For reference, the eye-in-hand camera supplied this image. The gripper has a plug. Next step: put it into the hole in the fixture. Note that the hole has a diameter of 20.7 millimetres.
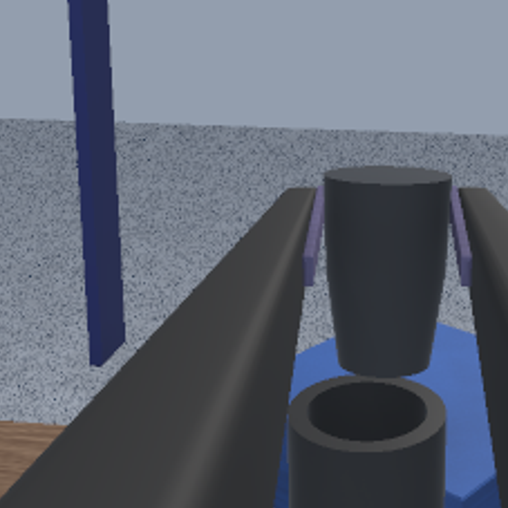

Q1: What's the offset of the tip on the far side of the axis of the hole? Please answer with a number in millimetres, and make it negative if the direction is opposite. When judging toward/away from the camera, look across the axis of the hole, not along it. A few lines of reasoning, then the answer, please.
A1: Tip at (383, 362), hole at (367, 409)
Gap along the axis ≈ 10.6 mm
Pushed straight in, it lands at (383, 420)
Its miss has a component of 10.1 px towards the camera
Scale that way ≈ 2.93 px/mm
Offset = 10.1 / 2.93 = 3.4 mm
=> -3.4

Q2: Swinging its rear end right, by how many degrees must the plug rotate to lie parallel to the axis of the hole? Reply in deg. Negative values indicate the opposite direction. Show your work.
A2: Tip at (383, 362)
30 mm back along its center line: (387, 183)
If it were straight, that would be at (385, 187)
The difference has a component of 2.7 px right
At about 6.19 px/mm, that's 2.7 / 6.19 = 0.4 mm
Its rear end leans asin(0.4 / 30) = 1° that way, so its tip points left
=> -1

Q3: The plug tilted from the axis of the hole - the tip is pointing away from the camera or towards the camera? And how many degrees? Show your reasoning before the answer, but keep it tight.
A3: If it were straight, the plug would be seen about 64° from end-on
It's seen about 71° from end-on
Its rear end leans 71 - 64 = 7° away from the camera, so its tip points towards the camera
=> Towards, 7°
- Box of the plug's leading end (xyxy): [338, 347, 429, 377]
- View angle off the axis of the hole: 62°
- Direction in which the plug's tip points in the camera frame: [-0.02, 1.00, 0.09]
